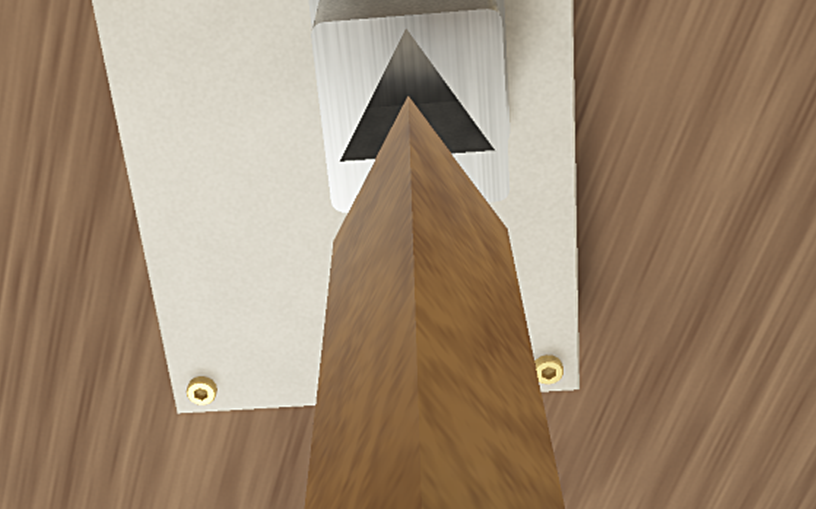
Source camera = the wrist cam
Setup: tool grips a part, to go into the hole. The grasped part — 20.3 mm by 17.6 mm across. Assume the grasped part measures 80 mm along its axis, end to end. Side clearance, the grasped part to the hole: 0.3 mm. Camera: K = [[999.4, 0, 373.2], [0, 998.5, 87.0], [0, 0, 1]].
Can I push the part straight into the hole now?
Yes. It's lined up and straight, so guide it straight in.
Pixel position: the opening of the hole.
(413, 115)
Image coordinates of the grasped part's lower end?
(416, 185)
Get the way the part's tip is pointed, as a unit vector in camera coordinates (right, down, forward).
[0.02, -0.38, 0.92]
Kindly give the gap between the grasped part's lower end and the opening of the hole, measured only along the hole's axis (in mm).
20 mm
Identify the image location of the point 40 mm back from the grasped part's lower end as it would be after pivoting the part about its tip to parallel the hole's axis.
(424, 426)
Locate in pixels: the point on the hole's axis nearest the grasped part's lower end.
(416, 185)
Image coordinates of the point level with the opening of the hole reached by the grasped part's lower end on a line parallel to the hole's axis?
(413, 115)
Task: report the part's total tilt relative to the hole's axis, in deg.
0.2°
